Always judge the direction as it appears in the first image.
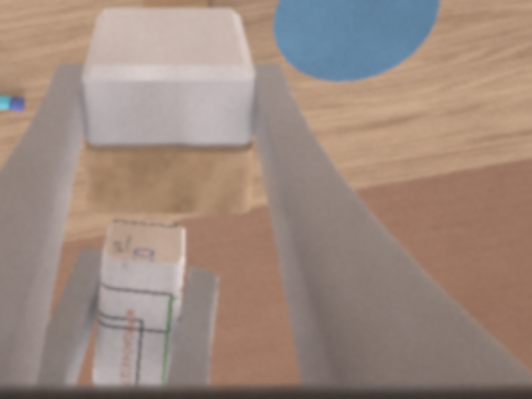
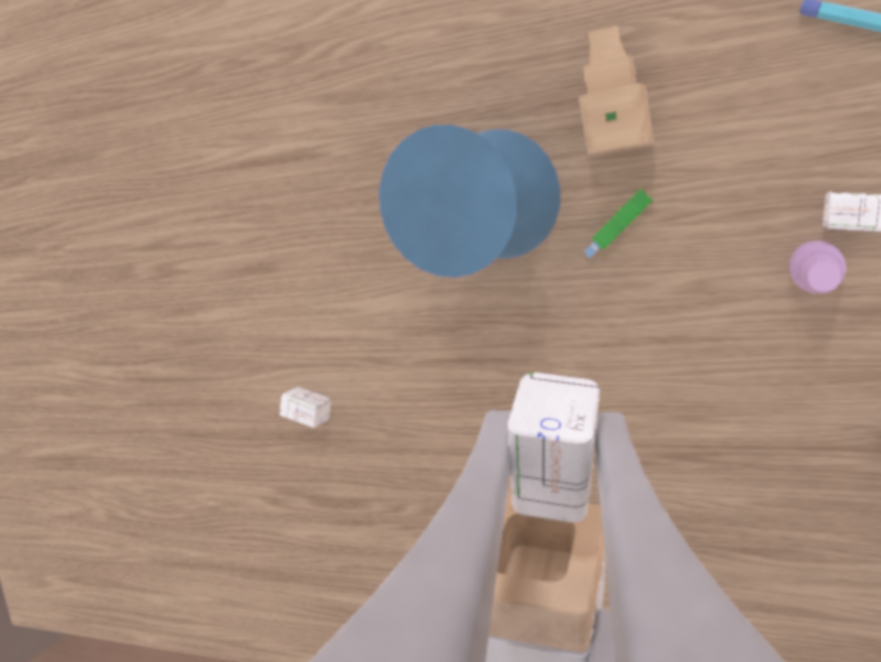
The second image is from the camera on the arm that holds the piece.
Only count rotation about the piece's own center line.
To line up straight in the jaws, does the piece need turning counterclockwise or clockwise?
Clockwise
